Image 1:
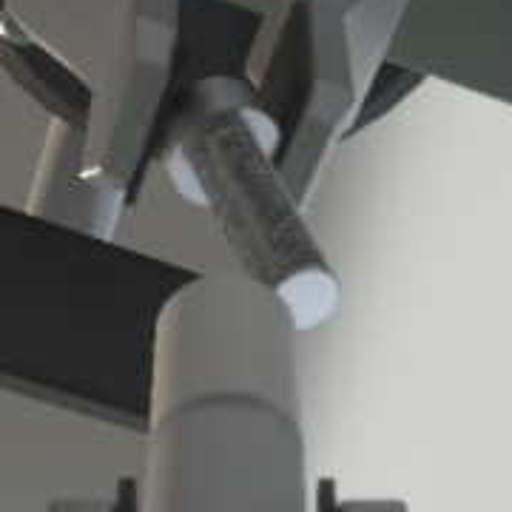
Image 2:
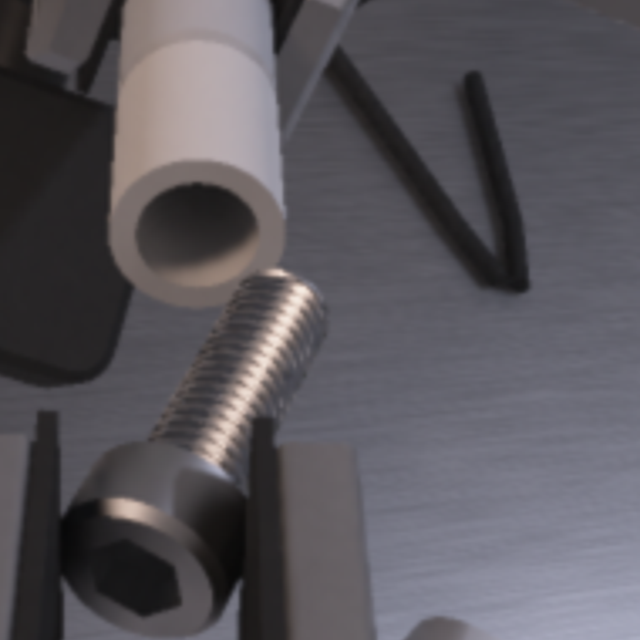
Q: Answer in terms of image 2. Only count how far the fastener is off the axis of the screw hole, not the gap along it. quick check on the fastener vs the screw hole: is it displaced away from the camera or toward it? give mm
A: away from the camera, 3.2 mm

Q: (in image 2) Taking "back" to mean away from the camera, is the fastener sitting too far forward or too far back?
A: too far back

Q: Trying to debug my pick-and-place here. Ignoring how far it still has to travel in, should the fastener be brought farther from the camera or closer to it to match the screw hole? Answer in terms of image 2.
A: Closer

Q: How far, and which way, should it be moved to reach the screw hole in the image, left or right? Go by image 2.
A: 4.8 mm left

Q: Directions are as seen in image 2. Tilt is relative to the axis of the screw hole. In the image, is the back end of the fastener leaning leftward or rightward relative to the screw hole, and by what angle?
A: Leftward, 20°

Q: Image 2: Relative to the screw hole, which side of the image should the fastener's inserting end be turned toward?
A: Left

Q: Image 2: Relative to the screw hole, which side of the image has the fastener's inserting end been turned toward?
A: Right
